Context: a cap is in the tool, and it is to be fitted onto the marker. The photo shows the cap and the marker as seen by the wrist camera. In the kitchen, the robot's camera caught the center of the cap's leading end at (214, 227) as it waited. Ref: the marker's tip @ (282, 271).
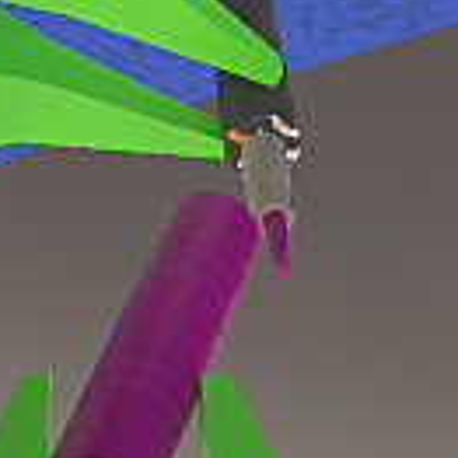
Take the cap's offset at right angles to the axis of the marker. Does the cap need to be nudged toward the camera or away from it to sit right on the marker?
Away from it
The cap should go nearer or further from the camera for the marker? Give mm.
Further, 12.0 mm.
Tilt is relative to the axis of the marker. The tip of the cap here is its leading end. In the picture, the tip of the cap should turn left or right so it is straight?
left
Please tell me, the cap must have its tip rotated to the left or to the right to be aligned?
To the left.
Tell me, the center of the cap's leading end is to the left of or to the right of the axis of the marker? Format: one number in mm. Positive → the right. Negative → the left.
-6.9
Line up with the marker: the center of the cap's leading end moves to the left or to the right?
right
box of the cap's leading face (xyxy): [169, 189, 259, 263]
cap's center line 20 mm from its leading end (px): (158, 354)
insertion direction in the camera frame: [0.00, -0.73, 0.68]
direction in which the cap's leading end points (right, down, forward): [0.32, -0.70, 0.64]
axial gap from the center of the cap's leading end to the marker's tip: 4.5 mm
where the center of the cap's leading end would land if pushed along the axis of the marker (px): (211, 201)
